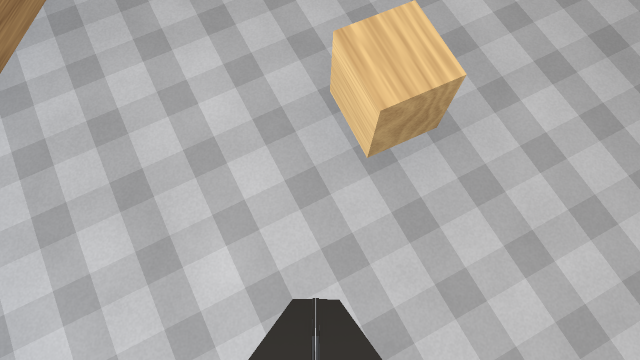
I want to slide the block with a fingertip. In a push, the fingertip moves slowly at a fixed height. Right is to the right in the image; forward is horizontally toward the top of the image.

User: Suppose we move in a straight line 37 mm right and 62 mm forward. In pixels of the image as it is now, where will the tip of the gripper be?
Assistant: (437, 98)

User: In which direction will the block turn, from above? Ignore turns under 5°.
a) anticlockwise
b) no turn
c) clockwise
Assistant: a

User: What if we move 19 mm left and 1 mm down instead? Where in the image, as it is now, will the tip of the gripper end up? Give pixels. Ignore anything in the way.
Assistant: (241, 311)

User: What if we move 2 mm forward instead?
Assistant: (315, 302)
